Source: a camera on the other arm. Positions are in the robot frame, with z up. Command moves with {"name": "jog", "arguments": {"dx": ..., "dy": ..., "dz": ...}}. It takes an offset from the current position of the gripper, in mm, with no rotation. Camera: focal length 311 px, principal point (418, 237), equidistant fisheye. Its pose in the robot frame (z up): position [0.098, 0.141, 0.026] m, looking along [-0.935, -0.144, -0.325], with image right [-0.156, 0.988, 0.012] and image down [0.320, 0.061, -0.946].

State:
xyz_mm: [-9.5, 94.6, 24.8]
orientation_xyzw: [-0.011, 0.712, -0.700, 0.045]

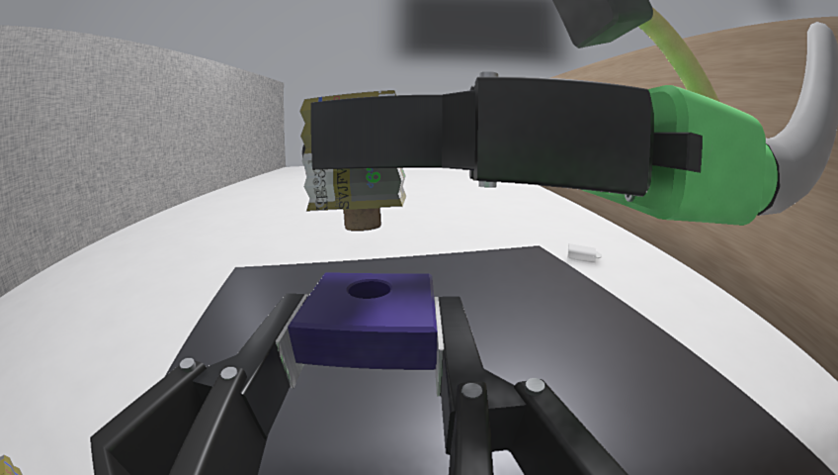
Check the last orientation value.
[-0.011, 0.712, -0.700, 0.045]
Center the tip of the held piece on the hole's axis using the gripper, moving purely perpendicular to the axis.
{"name": "jog", "arguments": {"dx": 5.6, "dy": 3.0, "dz": 0.3}}
